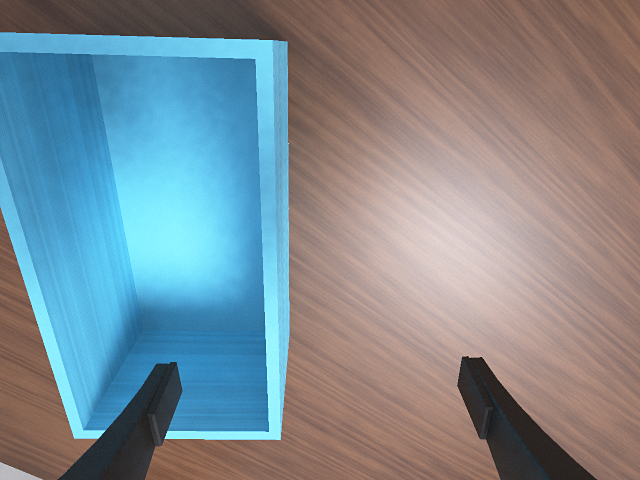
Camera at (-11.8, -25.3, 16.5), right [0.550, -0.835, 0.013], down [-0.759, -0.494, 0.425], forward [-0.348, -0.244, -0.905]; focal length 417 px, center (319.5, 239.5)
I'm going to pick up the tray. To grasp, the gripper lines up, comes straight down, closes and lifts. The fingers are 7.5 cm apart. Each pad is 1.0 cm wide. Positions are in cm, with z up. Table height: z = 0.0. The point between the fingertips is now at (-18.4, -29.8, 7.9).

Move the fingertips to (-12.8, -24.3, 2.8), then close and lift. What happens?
A finger hits the tray on the way in.
